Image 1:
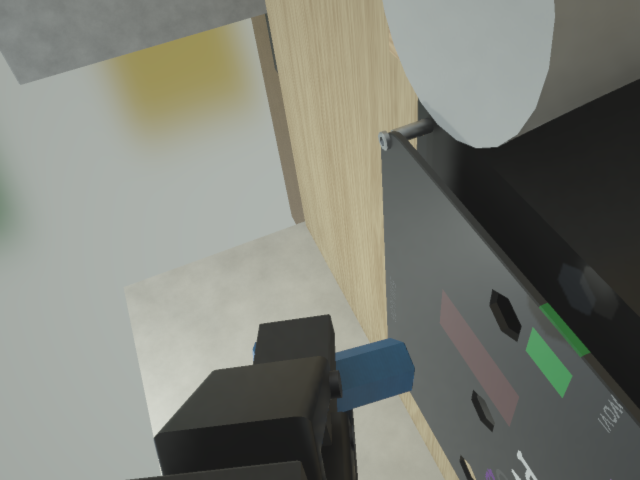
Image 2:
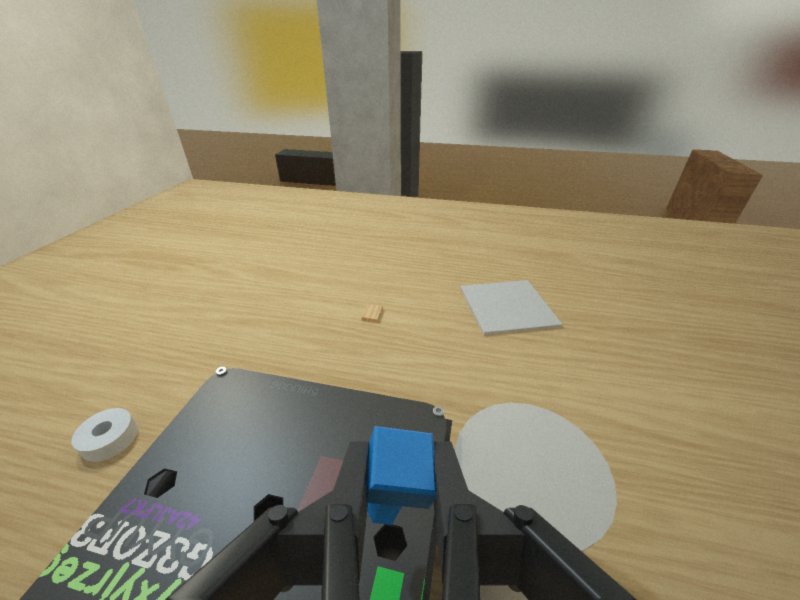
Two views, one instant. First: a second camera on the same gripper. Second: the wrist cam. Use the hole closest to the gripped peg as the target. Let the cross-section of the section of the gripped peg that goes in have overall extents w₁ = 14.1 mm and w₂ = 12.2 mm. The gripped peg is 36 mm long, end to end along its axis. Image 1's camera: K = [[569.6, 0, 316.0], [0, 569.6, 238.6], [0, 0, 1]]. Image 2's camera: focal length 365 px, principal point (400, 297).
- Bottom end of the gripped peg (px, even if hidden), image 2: (382, 506)
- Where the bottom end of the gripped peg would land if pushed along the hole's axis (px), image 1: (503, 320)
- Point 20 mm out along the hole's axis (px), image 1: (435, 344)
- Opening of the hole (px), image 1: (504, 315)
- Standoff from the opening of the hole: 29.2 mm

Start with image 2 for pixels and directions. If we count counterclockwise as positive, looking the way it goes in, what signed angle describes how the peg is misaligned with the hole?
12.7°

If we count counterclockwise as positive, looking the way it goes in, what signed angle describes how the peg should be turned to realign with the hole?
-12.7°
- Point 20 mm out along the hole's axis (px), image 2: (389, 518)

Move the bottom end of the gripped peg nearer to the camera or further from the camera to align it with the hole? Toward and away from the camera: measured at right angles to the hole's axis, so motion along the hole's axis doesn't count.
Nearer
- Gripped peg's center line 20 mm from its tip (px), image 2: (394, 481)
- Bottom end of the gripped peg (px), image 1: (402, 363)
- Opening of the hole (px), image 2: (390, 541)

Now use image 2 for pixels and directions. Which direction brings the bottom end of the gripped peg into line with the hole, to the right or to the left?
Right

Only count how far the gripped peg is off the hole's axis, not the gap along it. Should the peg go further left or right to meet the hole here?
right
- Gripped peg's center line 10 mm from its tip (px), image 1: (366, 373)

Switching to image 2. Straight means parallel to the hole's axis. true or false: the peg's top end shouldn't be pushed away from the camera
false

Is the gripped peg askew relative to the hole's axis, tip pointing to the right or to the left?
Left

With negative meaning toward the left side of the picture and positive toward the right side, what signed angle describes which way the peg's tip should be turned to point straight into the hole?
+12.4°
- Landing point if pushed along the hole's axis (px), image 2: (384, 539)

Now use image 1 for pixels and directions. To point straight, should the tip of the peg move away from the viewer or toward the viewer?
toward

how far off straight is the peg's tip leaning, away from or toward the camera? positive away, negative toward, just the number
+11.5°
